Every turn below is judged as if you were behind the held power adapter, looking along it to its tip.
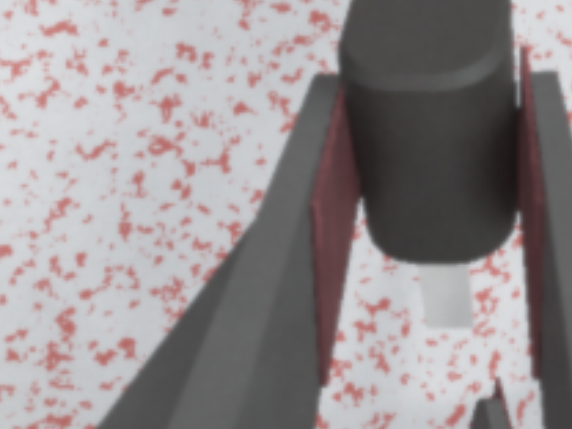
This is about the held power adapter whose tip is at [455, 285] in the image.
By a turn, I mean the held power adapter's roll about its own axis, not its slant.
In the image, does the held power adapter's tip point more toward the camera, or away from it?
Away
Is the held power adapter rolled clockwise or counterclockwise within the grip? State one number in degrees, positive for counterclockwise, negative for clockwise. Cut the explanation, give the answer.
-5.3
